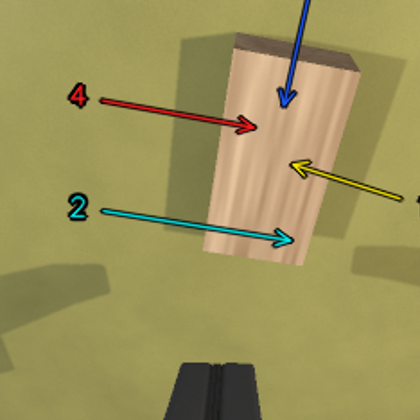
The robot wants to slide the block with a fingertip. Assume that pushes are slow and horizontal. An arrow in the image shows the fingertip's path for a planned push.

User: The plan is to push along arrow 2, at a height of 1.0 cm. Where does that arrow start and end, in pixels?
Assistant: From [102, 211] to [290, 240]

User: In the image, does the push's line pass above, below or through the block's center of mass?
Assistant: Below it

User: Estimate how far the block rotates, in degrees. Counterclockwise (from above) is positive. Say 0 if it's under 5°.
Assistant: 51
